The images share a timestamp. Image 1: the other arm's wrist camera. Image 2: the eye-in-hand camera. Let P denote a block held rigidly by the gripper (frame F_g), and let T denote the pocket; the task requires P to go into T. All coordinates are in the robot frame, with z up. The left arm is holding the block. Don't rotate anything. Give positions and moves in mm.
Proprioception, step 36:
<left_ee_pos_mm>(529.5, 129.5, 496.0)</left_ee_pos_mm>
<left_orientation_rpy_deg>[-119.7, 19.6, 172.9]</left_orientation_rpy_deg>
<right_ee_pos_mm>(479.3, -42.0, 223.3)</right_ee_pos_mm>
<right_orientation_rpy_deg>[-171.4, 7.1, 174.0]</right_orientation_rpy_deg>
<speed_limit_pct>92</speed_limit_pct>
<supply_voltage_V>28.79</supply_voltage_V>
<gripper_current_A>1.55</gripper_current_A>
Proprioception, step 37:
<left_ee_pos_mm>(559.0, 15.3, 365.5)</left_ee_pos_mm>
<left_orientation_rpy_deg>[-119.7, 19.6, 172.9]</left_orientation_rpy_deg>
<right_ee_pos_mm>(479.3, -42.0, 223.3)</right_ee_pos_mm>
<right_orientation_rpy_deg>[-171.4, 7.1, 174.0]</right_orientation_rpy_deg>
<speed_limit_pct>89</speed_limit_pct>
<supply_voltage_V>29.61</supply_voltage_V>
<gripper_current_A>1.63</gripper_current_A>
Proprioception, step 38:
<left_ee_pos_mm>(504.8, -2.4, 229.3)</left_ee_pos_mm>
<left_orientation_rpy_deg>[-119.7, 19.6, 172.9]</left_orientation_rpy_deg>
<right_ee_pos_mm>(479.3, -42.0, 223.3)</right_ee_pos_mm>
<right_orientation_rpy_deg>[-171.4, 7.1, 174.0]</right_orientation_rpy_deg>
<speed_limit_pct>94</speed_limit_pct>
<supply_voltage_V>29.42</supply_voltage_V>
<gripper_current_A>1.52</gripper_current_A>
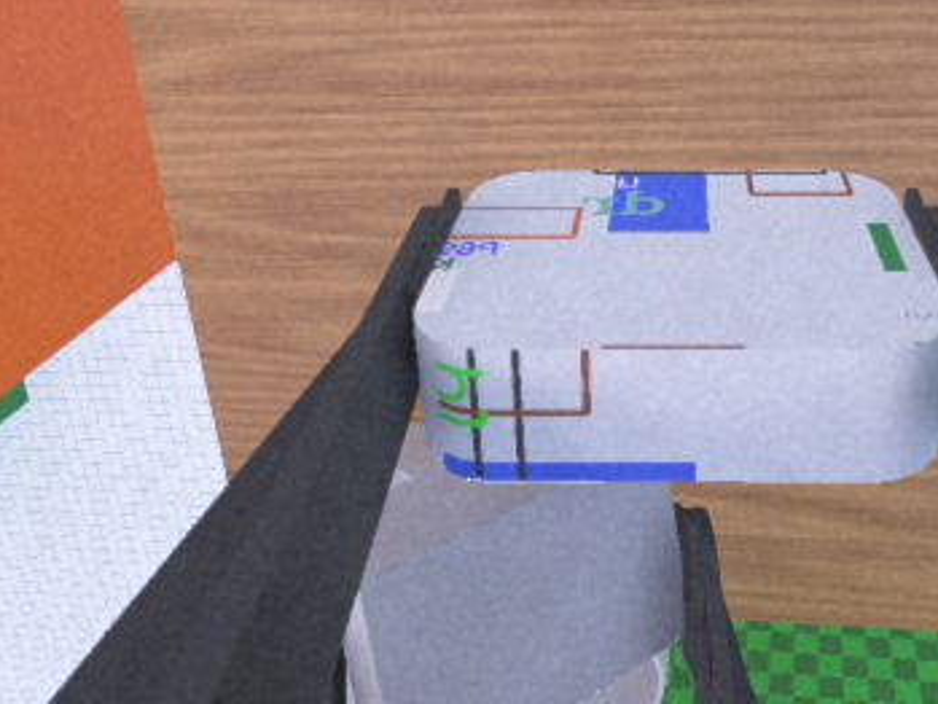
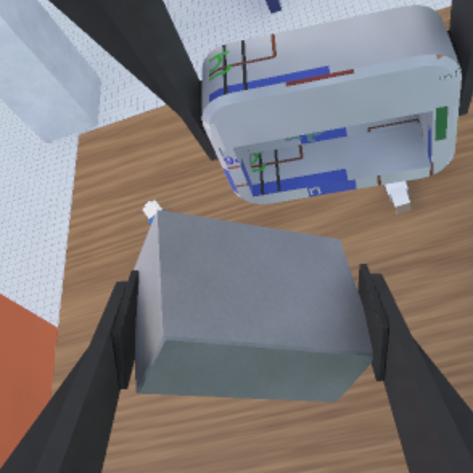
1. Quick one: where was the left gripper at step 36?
(529.5, 129.5, 496.0)

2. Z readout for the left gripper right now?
229.3 mm
